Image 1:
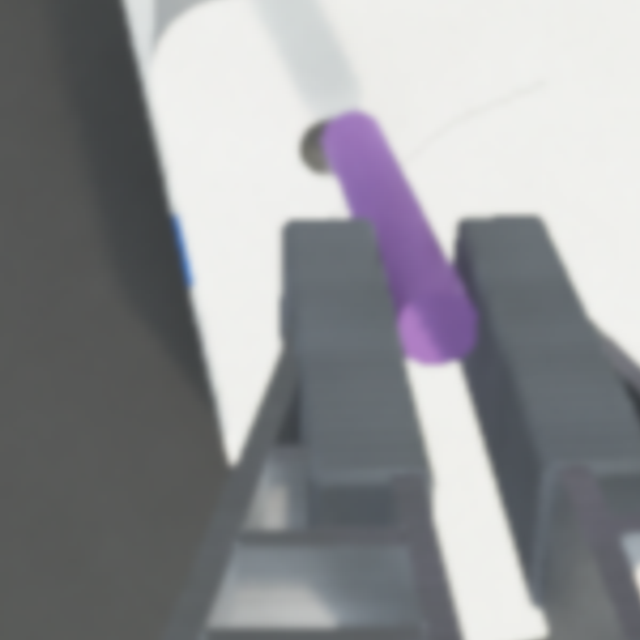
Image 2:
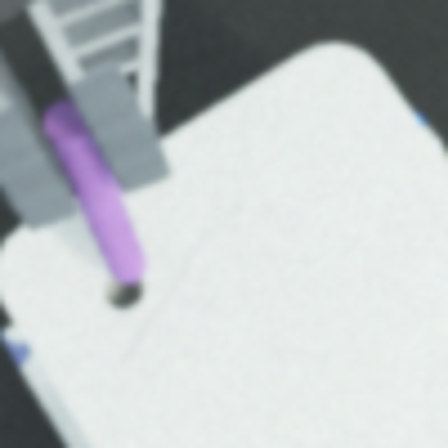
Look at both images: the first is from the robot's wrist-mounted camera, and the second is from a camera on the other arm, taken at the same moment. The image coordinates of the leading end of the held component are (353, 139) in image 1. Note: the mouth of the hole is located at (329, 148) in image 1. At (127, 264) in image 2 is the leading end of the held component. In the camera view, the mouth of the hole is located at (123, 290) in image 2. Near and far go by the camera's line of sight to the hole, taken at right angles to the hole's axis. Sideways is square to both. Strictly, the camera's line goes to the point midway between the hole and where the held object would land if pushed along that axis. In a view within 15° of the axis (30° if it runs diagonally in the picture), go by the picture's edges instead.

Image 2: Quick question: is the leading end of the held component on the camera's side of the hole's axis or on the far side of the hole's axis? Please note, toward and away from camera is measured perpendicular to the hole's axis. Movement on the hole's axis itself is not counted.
Far side

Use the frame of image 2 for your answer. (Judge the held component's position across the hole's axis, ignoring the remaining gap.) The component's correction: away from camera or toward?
Toward the camera.

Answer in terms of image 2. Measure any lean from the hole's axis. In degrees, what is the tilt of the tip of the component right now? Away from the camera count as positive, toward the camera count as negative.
-2°

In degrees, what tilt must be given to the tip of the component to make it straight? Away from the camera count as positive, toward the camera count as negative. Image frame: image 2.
+2°

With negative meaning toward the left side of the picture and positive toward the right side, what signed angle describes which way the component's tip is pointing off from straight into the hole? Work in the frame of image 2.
-2°

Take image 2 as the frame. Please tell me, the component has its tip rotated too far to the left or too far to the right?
Too far to the left.

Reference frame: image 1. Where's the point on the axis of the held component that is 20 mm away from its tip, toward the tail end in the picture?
(393, 228)

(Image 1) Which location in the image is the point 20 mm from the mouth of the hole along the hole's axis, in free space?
(355, 248)

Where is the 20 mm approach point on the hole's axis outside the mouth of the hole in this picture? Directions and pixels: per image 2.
(89, 226)

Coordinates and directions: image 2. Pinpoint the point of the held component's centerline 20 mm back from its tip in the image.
(96, 190)

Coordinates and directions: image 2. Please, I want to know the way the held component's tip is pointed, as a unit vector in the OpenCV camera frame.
[0.17, 0.42, 0.89]

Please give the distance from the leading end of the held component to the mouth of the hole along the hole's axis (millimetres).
2.8

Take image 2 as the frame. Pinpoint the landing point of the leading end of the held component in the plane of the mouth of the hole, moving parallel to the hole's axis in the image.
(132, 272)

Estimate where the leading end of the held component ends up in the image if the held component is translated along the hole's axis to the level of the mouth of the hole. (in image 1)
(350, 127)

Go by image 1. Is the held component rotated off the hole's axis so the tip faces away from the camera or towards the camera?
Away
